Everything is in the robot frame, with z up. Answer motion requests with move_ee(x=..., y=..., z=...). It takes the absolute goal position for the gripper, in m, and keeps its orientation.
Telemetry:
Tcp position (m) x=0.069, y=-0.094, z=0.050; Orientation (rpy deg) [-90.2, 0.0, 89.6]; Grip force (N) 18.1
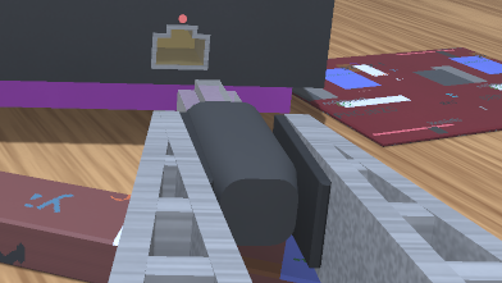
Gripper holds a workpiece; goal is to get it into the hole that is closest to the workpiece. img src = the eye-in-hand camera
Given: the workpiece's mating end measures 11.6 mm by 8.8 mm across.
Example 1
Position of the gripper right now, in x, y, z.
x=0.069, y=-0.094, z=0.050
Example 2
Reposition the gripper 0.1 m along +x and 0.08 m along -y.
move_ee(x=0.169, y=-0.174, z=0.050)
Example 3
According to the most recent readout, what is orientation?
[-90.2, 0.0, 89.6]
